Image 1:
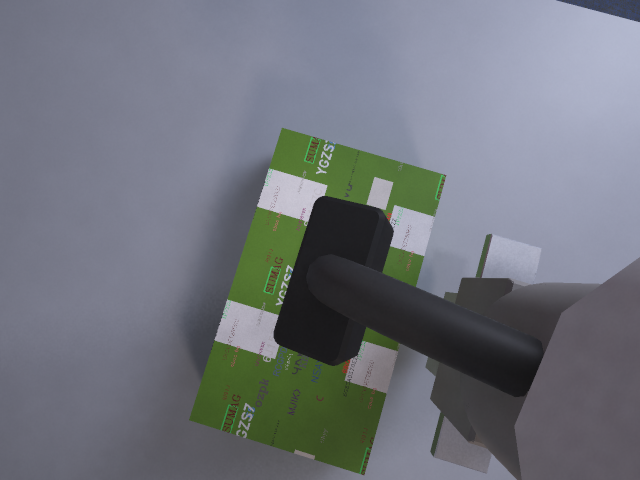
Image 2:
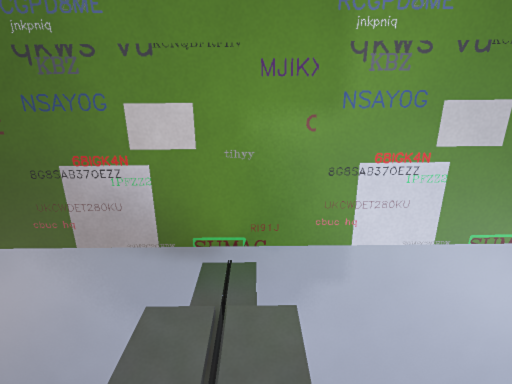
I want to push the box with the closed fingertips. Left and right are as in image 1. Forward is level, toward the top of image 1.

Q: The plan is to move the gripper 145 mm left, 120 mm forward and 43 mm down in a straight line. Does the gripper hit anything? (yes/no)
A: yes
